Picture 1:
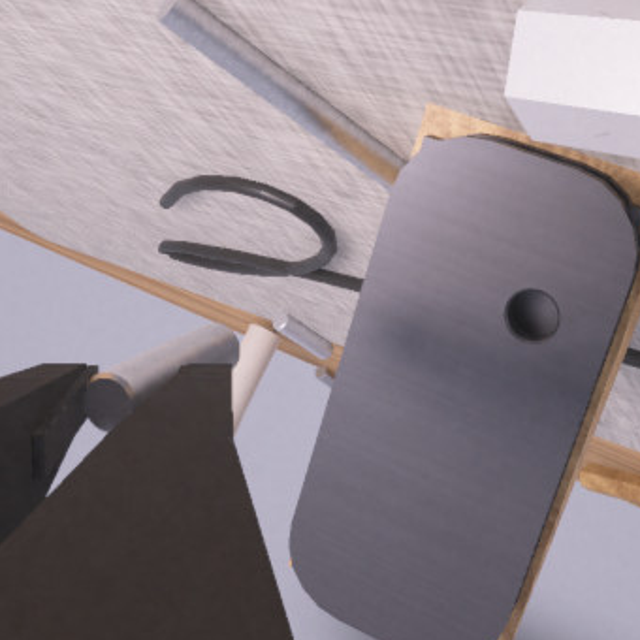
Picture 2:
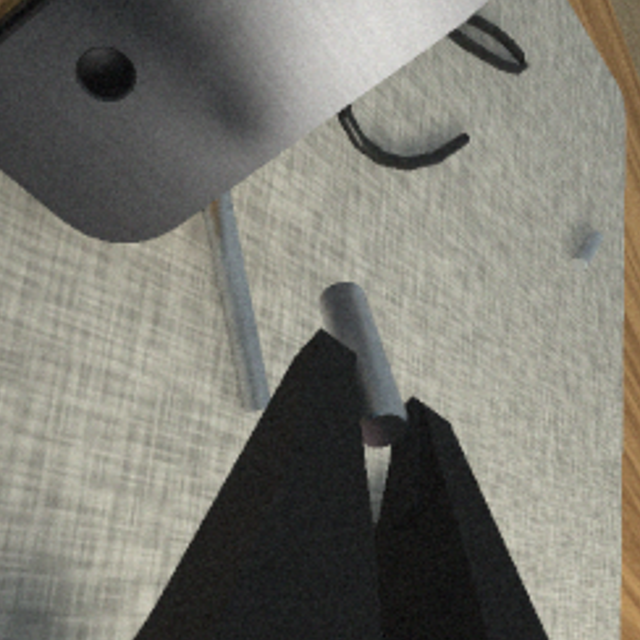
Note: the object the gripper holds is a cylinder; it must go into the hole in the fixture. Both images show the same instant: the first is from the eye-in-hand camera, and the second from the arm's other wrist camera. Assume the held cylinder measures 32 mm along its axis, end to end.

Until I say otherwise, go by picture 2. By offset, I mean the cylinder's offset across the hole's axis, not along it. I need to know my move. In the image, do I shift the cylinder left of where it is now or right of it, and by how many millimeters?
Left of it, 31.1 mm
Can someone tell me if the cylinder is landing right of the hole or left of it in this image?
It's landing right of it.
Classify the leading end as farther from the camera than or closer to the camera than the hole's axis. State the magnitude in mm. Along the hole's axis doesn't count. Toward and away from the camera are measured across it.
farther, 29.5 mm
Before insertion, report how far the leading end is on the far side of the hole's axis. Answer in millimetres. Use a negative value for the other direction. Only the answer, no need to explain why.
29.5
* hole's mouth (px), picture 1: [531, 316]
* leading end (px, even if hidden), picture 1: [217, 347]
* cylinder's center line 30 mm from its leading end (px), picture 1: [115, 400]
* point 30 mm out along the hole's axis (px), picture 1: [490, 358]
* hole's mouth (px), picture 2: [106, 74]
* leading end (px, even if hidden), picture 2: [341, 299]
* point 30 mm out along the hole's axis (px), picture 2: [111, 165]
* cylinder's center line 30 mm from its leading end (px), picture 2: [380, 421]
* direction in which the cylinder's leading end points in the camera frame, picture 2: [-0.24, -0.70, 0.68]
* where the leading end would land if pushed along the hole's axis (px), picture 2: [304, 188]
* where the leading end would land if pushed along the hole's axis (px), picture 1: [307, 302]
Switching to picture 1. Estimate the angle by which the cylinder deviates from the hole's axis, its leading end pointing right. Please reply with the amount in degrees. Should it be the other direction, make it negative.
-1
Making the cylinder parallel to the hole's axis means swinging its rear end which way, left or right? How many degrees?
left, 1 degree
